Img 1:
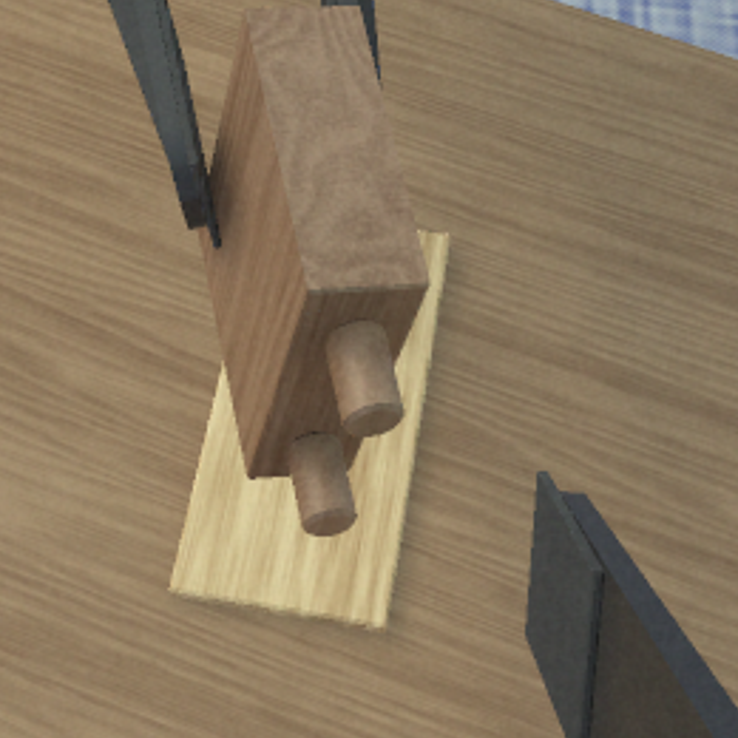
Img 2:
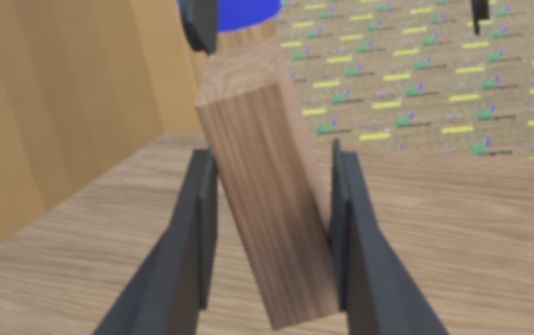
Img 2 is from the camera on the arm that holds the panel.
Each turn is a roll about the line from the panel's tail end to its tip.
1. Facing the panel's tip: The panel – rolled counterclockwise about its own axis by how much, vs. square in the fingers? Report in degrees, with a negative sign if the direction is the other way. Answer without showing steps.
-17.9
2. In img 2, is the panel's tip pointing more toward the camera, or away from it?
away
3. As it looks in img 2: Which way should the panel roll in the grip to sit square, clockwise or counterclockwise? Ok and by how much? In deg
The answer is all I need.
17.9 deg clockwise
